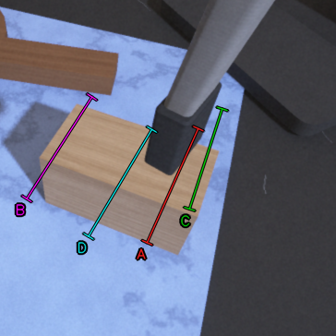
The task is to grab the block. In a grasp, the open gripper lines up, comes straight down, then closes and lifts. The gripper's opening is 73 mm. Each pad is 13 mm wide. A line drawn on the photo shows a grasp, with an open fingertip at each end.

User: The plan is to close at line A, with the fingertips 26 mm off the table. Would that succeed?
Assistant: Yes.
